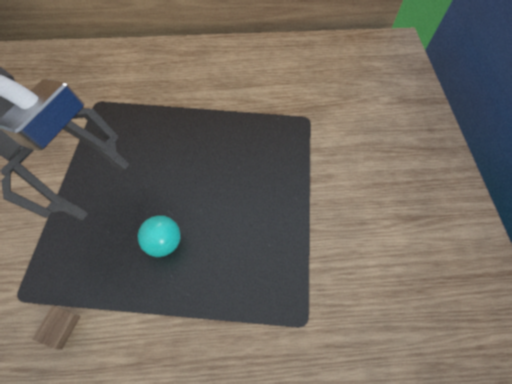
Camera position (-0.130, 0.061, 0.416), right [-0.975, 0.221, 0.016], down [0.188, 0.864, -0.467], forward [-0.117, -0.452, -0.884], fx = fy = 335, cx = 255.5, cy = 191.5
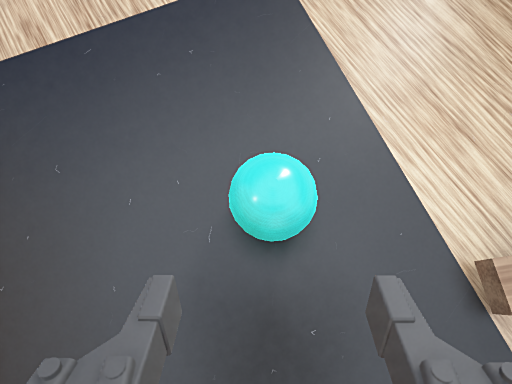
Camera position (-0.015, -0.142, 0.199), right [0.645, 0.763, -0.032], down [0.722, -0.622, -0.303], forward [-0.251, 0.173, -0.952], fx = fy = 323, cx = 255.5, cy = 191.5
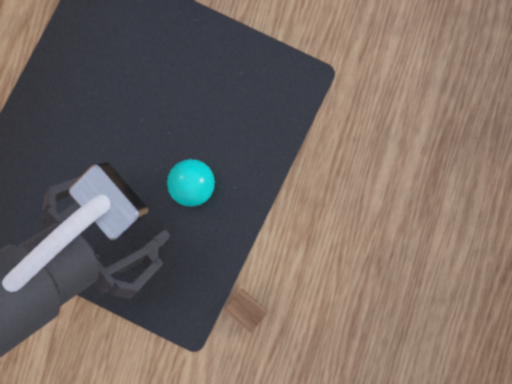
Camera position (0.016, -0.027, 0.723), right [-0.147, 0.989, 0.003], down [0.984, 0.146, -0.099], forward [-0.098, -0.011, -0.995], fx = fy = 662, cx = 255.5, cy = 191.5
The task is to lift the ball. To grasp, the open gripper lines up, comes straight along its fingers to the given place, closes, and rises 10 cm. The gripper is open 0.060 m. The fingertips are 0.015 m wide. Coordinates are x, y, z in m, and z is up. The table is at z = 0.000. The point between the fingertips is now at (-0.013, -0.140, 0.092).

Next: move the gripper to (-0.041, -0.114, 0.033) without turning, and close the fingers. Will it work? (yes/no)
no

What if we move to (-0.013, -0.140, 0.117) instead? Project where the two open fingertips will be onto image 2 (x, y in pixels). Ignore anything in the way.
(152, 293) and (399, 294)

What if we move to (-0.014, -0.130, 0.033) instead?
(225, 280) and (346, 281)

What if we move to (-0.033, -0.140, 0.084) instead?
(152, 250) and (322, 250)

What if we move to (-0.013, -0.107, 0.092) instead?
(256, 228) and (438, 227)

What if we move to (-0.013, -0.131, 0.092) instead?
(202, 274) and (389, 274)

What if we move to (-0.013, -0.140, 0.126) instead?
(138, 293) and (417, 294)

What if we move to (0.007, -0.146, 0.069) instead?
(213, 349) and (378, 350)

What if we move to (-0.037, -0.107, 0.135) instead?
(189, 113) and (456, 109)
